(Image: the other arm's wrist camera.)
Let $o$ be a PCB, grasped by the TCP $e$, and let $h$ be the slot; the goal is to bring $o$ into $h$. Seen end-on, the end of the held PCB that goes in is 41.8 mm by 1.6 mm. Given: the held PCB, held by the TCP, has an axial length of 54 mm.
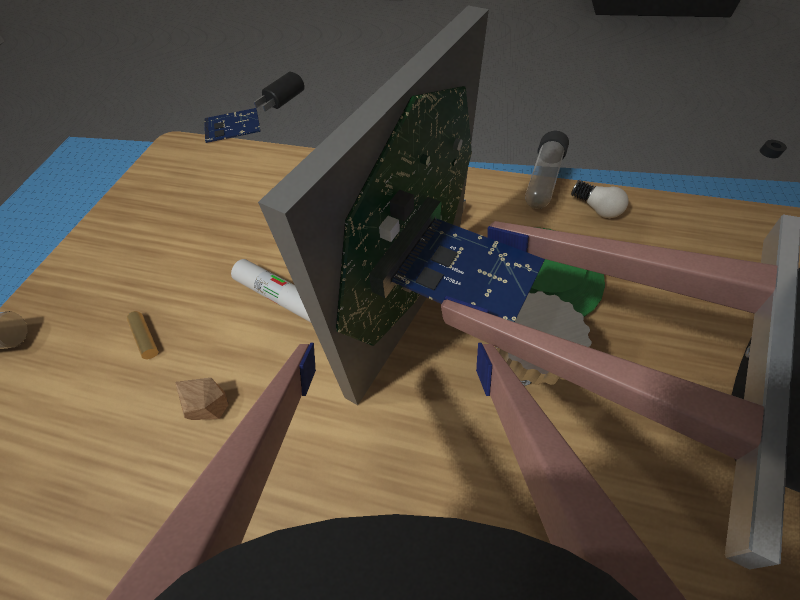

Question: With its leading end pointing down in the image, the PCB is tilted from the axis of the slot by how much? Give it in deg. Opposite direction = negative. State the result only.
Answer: 0
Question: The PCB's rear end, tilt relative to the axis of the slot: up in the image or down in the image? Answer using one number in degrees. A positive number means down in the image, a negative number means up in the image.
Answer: 0
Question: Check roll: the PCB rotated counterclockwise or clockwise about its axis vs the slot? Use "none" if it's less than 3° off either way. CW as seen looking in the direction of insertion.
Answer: none
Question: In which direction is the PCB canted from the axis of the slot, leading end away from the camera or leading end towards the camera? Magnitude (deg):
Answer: 0°
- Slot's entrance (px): (414, 248)
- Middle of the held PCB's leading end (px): (414, 248)
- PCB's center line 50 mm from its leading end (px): (518, 290)
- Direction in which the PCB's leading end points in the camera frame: [-0.86, -0.40, 0.32]
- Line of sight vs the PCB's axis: 71°
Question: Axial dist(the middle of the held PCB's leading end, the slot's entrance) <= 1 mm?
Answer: Yes
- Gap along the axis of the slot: 0.2 mm
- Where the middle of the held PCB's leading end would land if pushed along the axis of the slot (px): (414, 248)
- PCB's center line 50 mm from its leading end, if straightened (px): (518, 291)
